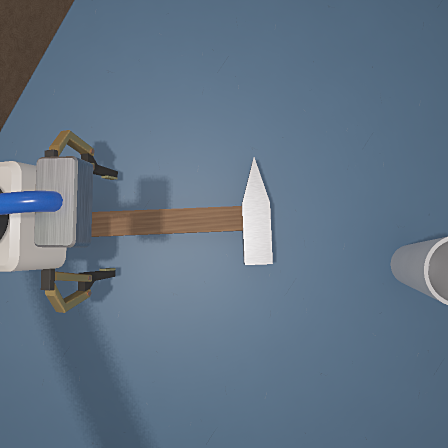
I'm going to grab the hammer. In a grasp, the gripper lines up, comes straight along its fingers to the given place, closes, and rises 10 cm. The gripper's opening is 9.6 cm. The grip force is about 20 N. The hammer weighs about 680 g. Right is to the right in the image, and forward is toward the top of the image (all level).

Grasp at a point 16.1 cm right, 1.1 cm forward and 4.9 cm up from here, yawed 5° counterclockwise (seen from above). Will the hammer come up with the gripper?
No.
